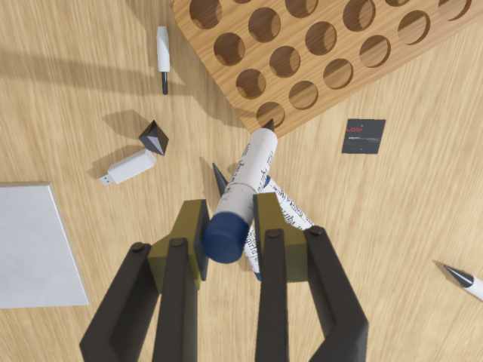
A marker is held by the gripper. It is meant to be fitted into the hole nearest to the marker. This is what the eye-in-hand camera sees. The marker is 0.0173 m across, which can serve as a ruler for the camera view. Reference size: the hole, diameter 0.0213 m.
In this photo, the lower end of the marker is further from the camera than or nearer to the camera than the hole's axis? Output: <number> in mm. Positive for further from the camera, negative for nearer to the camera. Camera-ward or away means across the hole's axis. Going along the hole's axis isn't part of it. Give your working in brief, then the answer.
Leading end at x=272, y=119, hole at x=270, y=115
Gap along the axis ≈ 3.5 mm
Pushed straight in, it lands at x=271, y=117
Its miss has a component of 2.3 px further from the camera
Scale that way ≈ 1.29 px/mm
Offset = 2.3 / 1.29 = 1.8 mm
=> 1.8

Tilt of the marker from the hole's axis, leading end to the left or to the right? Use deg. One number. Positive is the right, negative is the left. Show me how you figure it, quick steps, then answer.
Leading end at x=272, y=119
50 mm back along its center line: x=260, y=149
If it were straight, that would be at x=281, y=147
The difference has a component of 20.9 px to the left
At about 1.67 px/mm, that's 20.9 / 1.67 = 12.5 mm
Its rear end leans asin(12.5 / 50) = 14° that way, so its leading end points to the right
=> 14
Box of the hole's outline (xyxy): [256, 101, 284, 129]
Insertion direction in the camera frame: [-0.03, -0.49, 0.87]
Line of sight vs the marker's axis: 23°
